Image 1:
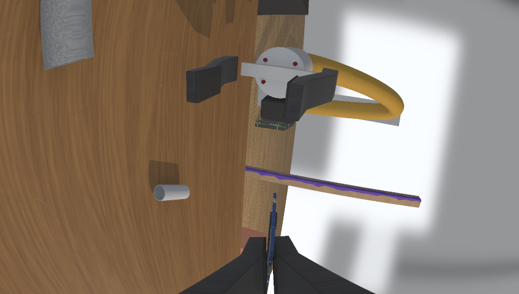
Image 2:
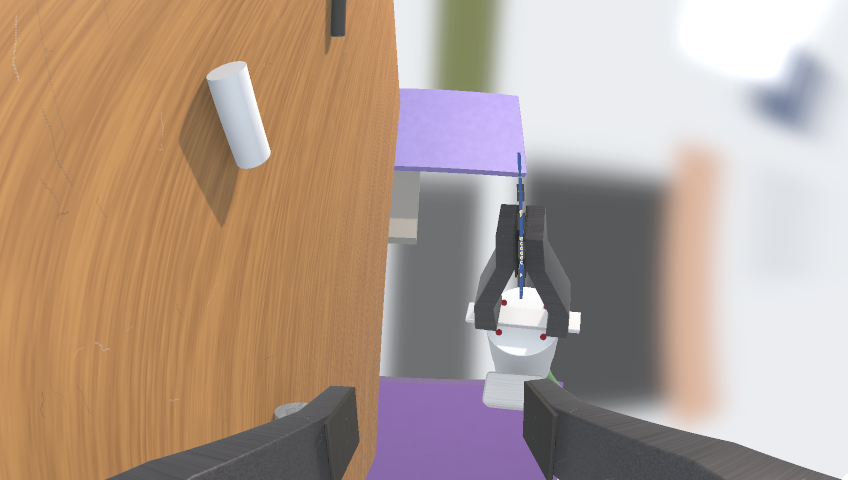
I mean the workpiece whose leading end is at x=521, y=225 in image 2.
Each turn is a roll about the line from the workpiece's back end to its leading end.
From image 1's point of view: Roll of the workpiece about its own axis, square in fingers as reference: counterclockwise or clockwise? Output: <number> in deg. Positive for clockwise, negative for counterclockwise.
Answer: 4
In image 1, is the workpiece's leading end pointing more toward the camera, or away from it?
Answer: Away
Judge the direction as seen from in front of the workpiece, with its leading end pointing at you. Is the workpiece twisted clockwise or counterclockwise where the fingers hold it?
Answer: Counterclockwise
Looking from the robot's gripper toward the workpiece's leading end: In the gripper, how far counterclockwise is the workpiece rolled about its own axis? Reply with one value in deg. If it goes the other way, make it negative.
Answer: -4
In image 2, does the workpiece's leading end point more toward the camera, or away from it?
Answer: Toward
